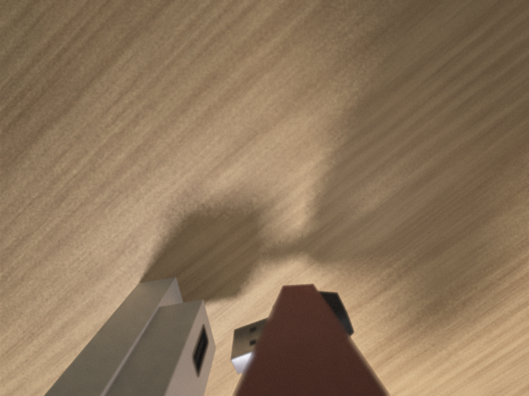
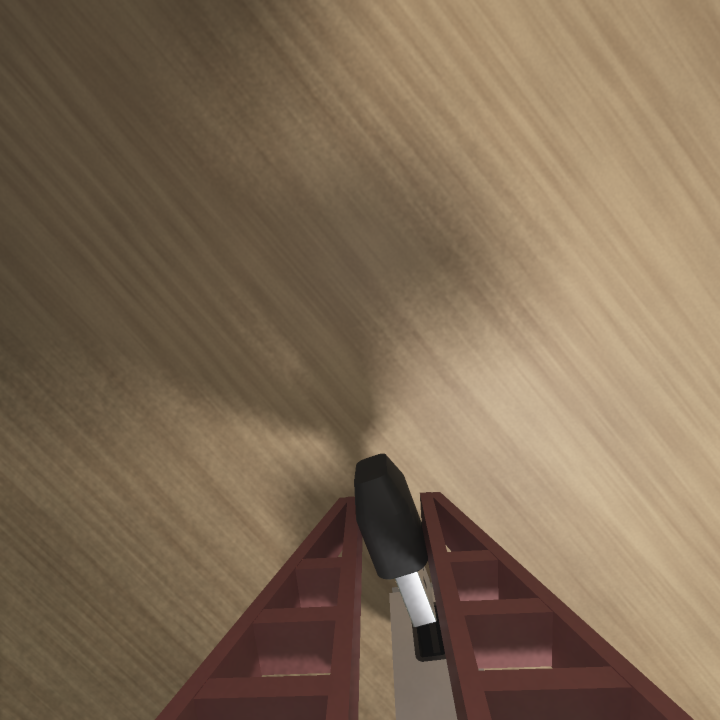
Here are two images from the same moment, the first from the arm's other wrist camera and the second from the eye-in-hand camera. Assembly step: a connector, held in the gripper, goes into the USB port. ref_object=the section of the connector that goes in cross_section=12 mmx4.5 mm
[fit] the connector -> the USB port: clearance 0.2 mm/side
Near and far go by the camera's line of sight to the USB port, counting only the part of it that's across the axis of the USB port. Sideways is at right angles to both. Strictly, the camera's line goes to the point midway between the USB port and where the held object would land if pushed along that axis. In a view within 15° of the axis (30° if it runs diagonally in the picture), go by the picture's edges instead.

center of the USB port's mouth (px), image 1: [201, 348]
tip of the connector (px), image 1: [235, 350]
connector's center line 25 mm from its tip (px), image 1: [328, 317]
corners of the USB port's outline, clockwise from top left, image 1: [203, 326], [207, 341], [198, 374], [193, 357]
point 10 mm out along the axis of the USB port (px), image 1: [237, 342]
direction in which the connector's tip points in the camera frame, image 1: [-0.94, 0.35, 0.04]
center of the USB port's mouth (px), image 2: [428, 629]
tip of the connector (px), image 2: [422, 602]
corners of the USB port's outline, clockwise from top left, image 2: [414, 607], [436, 605], [445, 654], [420, 657]
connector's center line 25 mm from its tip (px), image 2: [378, 489]
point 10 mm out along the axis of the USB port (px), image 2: [421, 588]
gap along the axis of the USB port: 9.7 mm
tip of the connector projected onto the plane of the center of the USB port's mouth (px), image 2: [429, 643]
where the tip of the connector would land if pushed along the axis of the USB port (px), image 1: [198, 356]
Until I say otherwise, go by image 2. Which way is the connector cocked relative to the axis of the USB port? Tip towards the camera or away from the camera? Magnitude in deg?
towards, 3°
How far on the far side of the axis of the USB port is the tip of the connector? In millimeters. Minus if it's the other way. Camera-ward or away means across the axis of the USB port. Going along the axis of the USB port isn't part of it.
-3.2
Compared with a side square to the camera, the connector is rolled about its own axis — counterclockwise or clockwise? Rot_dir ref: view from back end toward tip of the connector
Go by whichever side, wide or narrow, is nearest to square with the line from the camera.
clockwise
